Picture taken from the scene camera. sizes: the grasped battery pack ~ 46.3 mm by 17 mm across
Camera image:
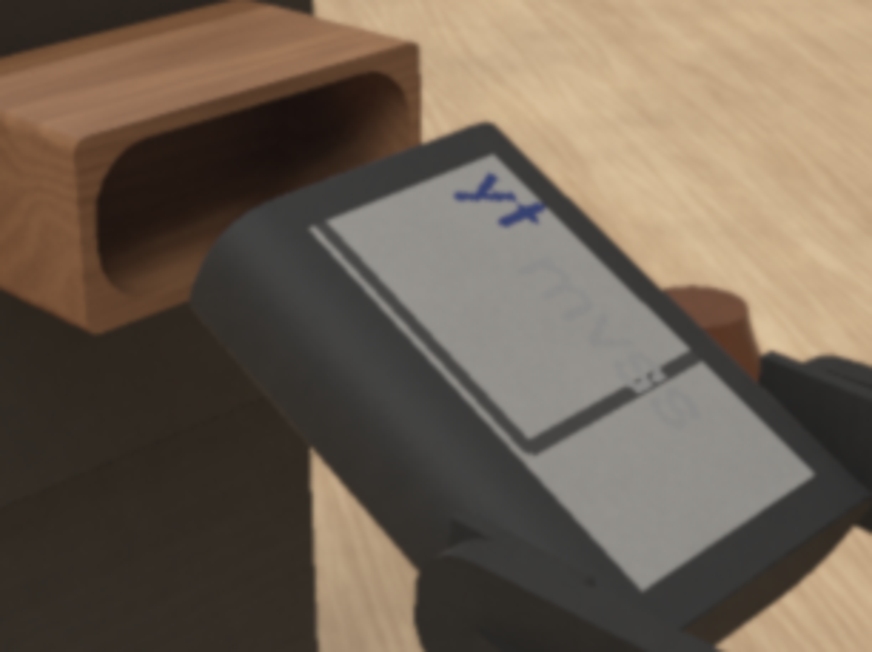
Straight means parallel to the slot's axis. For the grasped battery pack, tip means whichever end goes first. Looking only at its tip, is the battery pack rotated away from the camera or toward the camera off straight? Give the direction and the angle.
Toward the camera, 18.2°

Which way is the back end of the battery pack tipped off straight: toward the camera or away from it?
The back end is tipped away from the camera.

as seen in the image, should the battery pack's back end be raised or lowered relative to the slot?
it should be raised.

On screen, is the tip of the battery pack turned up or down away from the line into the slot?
up

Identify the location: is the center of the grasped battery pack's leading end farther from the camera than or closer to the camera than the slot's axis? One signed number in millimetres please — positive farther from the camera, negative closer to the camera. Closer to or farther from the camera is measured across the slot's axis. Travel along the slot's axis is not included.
2.6

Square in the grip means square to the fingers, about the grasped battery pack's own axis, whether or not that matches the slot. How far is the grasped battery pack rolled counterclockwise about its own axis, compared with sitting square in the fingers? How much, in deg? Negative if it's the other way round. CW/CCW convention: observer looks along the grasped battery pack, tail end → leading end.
-0.6

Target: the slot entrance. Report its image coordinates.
[263, 179]

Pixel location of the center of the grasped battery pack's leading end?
[350, 212]

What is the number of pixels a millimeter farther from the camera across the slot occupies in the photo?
6.2

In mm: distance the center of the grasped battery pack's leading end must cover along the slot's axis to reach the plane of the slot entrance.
12.4 mm

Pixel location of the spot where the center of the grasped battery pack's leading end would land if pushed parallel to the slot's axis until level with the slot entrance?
[277, 187]

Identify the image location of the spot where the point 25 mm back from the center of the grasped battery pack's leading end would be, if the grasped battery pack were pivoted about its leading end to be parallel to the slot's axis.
[515, 270]
